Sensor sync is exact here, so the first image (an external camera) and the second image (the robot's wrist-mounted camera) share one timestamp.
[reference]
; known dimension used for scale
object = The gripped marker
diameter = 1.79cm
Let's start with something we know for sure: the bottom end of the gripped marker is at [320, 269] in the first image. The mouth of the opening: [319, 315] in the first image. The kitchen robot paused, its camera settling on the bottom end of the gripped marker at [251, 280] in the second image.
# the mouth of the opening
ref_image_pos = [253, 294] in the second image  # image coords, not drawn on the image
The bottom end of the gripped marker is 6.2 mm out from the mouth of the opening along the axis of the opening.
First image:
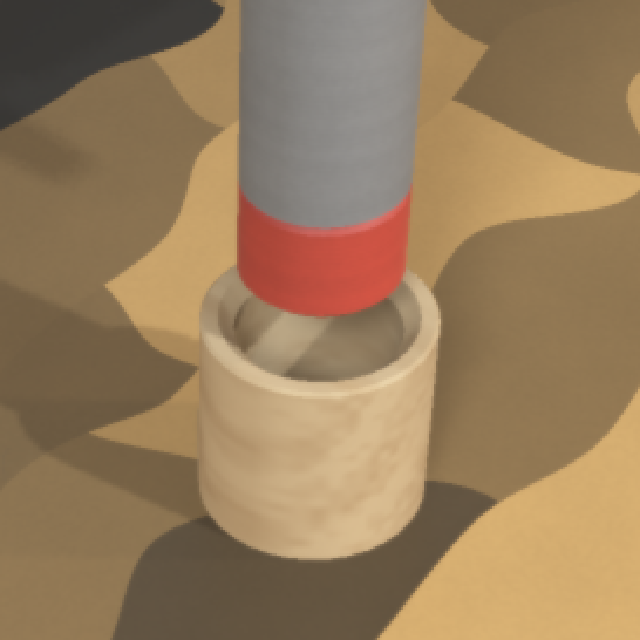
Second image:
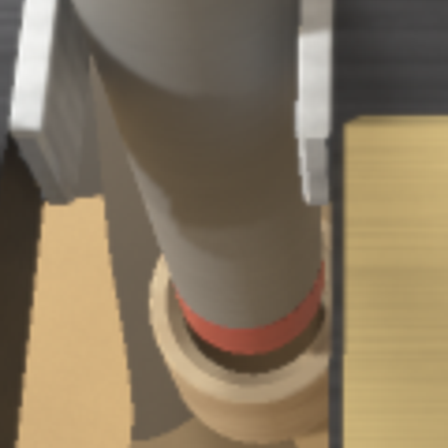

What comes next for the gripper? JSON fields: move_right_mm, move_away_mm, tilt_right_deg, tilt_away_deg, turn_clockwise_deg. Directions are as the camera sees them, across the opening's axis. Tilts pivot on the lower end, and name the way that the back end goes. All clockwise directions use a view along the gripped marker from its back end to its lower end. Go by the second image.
{"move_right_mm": -0.1, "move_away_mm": 0.0, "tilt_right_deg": 0, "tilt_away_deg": 0, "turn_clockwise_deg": 0}
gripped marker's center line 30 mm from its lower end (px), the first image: [332, 25]
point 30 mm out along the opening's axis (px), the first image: [331, 80]
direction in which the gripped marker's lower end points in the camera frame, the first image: [0.06, 0.66, 0.75]
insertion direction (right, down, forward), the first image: [0.06, 0.66, 0.75]
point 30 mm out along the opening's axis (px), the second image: [237, 218]
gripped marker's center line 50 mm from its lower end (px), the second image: [220, 129]
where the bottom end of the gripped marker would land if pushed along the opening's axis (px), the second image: [254, 294]
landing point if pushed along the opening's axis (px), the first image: [318, 314]
